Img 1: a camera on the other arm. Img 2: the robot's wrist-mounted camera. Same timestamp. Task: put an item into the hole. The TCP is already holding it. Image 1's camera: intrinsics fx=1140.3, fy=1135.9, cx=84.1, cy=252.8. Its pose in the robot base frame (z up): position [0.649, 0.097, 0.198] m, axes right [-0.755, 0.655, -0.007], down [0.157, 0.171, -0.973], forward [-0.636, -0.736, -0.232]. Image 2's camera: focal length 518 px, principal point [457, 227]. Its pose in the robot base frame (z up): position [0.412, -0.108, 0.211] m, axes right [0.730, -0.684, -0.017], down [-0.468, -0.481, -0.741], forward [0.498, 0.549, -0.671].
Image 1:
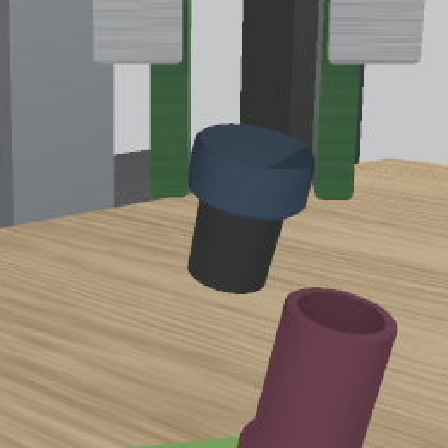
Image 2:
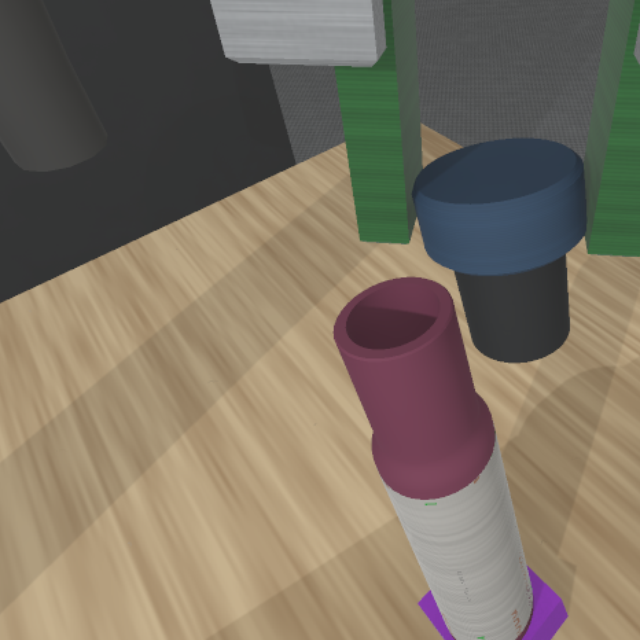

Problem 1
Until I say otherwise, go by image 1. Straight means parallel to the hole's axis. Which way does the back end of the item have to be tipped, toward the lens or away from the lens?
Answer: Away from the lens
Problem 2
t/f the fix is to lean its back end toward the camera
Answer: false
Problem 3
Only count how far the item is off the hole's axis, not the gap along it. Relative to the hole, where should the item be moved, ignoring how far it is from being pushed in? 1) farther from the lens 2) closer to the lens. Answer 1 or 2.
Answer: 2
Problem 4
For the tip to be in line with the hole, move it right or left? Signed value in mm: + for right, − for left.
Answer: 26.7
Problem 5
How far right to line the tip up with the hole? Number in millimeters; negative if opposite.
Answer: 26.7
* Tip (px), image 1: [226, 273]
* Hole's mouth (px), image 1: [341, 312]
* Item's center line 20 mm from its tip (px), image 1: [244, 195]
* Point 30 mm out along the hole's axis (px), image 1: [376, 187]
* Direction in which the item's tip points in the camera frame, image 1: [-0.15, 0.88, 0.46]
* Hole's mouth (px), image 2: [393, 314]
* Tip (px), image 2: [519, 327]
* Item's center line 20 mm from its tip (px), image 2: [504, 233]
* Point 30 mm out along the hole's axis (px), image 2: [350, 185]
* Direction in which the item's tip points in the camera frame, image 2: [0.18, 0.87, 0.47]
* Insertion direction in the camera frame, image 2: [0.18, 0.84, 0.52]
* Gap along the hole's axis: 0.7 mm
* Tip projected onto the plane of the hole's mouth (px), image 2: [520, 330]
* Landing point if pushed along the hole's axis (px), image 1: [225, 276]
